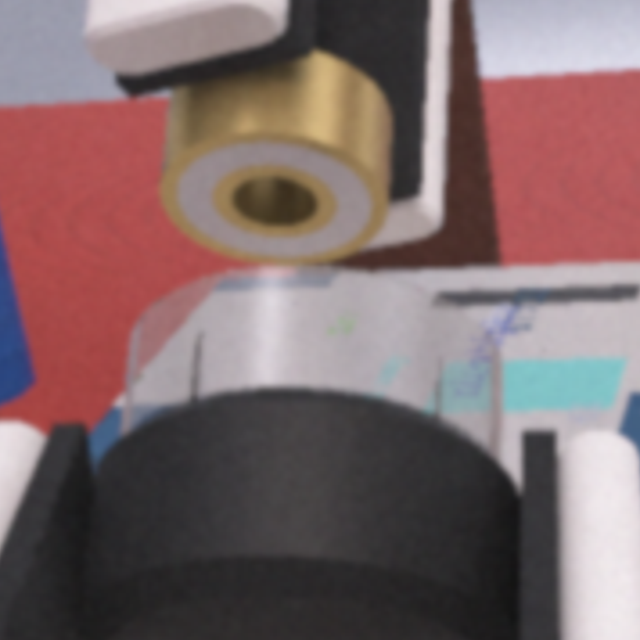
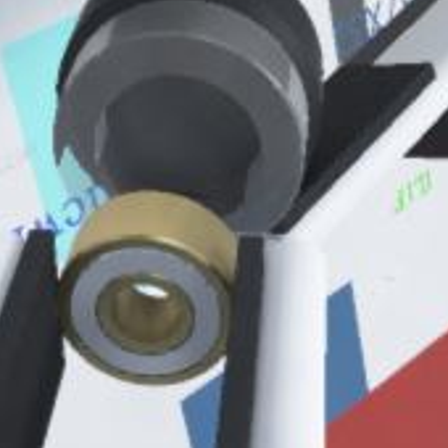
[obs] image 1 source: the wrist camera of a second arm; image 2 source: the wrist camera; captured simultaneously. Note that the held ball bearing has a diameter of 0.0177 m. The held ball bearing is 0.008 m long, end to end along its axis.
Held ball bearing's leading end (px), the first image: (274, 202)
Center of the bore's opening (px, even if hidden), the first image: (318, 361)
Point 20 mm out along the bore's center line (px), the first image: (332, 134)
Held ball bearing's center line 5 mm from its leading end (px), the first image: (278, 149)
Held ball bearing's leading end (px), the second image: (157, 268)
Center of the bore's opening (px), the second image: (178, 153)
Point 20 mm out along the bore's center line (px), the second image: (156, 249)
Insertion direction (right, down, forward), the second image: [0.04, -0.59, 0.80]
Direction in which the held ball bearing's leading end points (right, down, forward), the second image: [0.06, -0.61, 0.79]
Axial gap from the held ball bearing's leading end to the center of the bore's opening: 15.3 mm
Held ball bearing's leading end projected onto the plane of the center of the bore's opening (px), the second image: (173, 195)
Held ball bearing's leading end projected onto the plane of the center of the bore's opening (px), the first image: (262, 376)

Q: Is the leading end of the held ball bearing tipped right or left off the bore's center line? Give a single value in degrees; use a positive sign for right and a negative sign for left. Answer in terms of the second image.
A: 1

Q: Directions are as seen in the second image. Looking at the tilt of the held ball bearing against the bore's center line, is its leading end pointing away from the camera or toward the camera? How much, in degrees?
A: 1 deg toward

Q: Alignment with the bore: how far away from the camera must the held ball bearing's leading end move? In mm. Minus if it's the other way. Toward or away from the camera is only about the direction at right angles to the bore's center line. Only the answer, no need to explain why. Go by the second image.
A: -5.0

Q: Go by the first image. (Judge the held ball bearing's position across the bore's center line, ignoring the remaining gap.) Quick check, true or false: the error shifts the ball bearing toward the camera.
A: False
